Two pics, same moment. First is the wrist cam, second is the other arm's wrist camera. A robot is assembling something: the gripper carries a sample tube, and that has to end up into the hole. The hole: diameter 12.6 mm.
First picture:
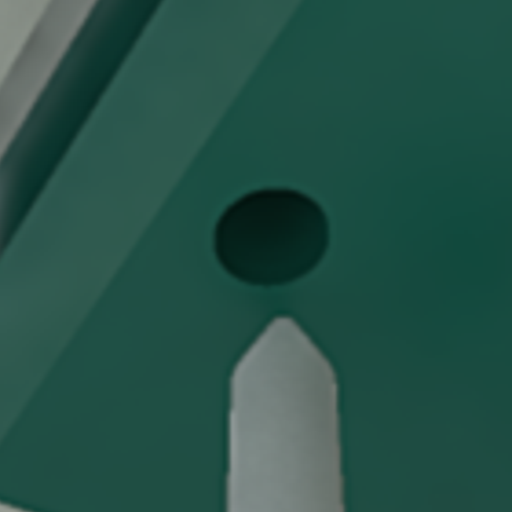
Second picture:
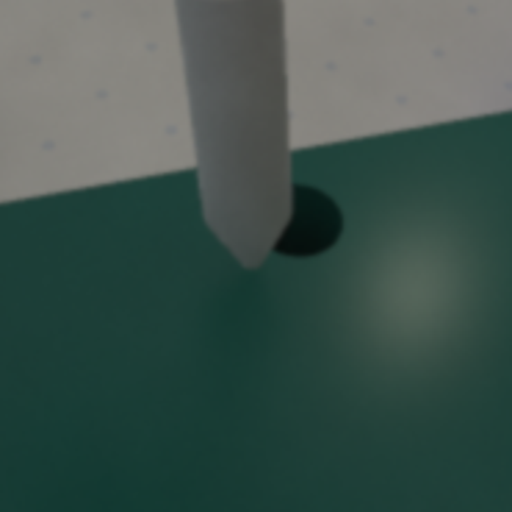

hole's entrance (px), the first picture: [272, 238]
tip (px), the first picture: [283, 327]
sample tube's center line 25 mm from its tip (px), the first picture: [285, 485]
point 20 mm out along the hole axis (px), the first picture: [297, 352]
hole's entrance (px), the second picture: [297, 219]
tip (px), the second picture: [252, 261]
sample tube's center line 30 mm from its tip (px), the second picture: [236, 77]
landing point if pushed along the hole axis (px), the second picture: [251, 270]
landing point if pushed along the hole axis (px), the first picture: [280, 316]
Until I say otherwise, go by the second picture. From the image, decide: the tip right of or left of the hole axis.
left
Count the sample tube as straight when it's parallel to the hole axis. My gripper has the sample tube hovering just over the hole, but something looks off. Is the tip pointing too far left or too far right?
Too far right.
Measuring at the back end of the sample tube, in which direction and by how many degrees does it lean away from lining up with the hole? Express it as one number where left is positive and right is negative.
+6°
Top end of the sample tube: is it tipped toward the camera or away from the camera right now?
away
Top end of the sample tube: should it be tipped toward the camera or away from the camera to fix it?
toward
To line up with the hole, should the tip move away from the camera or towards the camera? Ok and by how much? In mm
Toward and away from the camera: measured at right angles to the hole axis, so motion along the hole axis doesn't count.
away, 9.1 mm
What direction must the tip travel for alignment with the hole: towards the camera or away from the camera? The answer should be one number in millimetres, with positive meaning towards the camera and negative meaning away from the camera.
-9.1
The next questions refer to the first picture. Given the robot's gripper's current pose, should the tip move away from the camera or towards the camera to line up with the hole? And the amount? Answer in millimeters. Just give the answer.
towards, 10.5 mm
